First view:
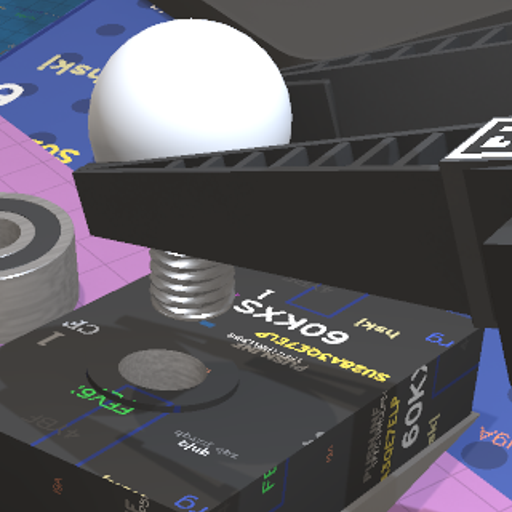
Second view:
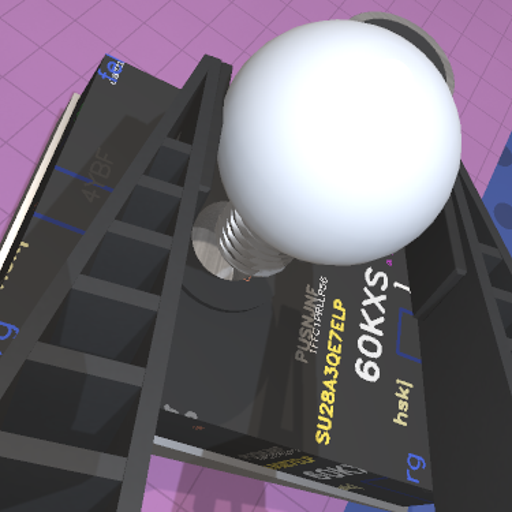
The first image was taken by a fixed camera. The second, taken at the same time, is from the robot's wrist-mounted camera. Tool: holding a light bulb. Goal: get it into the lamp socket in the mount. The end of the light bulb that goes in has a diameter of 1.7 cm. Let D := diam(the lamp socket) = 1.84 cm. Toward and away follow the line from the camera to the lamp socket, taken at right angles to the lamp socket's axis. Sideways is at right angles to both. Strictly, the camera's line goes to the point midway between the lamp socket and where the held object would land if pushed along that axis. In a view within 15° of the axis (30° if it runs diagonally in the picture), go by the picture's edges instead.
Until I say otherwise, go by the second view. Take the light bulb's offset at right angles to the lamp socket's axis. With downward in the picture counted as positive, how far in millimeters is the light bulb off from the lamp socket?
+3 mm
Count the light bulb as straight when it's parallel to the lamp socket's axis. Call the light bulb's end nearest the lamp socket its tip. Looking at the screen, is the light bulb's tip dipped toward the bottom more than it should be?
Yes
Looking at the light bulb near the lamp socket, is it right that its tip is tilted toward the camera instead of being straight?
No
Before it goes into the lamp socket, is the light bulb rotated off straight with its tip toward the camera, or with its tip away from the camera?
It's rotated with its tip away from the camera.
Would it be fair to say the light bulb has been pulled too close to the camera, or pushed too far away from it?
pulled
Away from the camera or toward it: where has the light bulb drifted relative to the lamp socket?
Toward it
